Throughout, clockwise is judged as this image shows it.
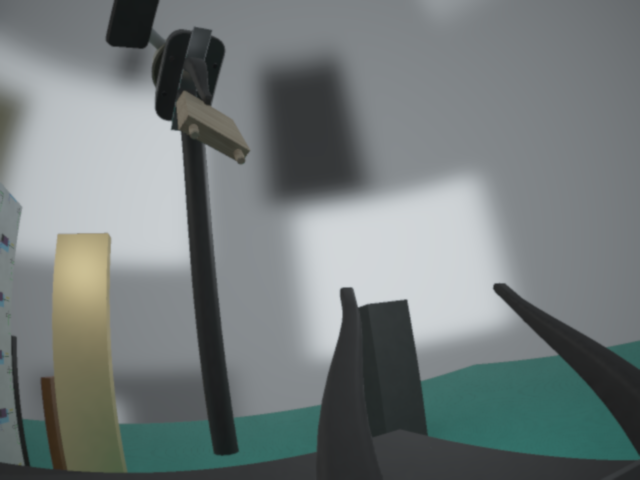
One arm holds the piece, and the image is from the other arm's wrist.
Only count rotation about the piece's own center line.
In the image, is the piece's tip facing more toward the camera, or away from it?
toward

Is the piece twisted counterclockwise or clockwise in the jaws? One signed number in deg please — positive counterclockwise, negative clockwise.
-22
